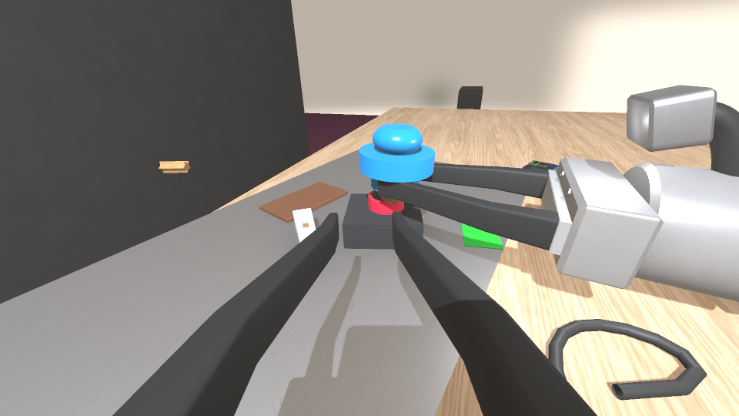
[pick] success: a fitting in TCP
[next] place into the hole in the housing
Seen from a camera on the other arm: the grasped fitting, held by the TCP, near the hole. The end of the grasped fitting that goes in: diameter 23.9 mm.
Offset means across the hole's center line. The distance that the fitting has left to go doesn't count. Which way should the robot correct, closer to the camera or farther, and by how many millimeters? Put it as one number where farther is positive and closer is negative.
+6 mm

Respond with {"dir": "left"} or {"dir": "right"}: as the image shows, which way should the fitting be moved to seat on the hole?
{"dir": "left"}

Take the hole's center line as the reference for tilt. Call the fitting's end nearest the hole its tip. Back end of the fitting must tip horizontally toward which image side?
Left
